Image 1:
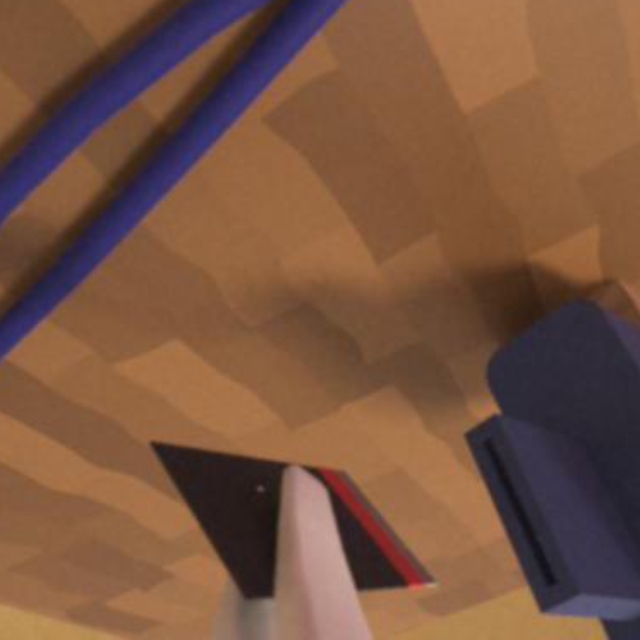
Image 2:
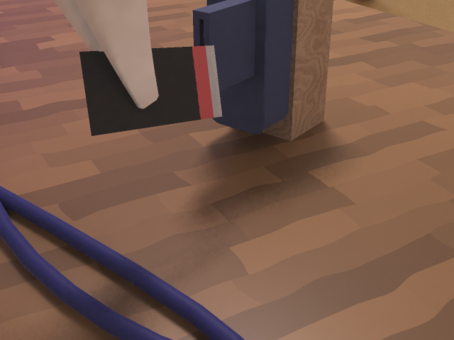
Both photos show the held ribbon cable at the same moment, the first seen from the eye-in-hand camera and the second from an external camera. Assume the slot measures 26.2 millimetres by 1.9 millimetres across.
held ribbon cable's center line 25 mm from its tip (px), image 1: (311, 520)
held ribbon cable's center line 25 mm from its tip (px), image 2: (160, 86)
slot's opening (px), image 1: (516, 506)
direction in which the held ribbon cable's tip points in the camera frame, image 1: [0.59, 0.32, 0.74]
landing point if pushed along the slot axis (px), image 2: (239, 71)
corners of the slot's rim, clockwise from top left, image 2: (199, 19), (202, 20), (204, 86), (200, 85)
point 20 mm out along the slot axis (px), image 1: (444, 490)
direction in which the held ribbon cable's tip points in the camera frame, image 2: [0.74, -0.17, 0.66]
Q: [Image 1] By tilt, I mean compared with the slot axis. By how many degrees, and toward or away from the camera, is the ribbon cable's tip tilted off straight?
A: 13.9 degrees, away from the camera.
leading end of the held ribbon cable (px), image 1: (387, 525)
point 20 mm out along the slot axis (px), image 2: (166, 67)
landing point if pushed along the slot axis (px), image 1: (432, 532)
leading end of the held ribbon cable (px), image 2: (217, 81)
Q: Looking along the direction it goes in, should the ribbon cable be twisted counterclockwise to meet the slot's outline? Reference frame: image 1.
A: No.
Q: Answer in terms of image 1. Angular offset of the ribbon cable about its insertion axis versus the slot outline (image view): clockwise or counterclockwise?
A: counterclockwise
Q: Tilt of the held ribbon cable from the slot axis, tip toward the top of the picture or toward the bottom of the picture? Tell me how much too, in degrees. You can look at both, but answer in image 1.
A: 2.0° up
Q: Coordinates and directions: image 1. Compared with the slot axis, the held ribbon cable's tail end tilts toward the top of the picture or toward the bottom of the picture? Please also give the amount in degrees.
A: 2.0° down
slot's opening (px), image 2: (201, 53)
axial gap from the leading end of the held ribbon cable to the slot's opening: 13 mm
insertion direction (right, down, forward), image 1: [0.76, 0.33, 0.56]
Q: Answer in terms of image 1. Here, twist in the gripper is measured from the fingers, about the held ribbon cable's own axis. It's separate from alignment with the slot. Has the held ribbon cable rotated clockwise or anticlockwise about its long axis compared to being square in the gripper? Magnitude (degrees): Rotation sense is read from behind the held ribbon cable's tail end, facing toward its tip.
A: 19.1° anticlockwise
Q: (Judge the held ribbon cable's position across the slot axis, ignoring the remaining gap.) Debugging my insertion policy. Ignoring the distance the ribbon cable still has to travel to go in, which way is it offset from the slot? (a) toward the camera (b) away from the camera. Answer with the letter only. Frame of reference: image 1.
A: b
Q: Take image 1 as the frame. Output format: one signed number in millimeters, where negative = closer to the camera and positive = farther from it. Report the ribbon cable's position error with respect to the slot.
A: 17
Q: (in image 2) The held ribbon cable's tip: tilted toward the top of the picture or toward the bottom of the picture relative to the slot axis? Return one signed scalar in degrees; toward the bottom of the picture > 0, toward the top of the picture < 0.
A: +13.1
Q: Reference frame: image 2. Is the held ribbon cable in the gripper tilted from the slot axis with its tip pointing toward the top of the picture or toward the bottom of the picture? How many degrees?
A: 13.1° down
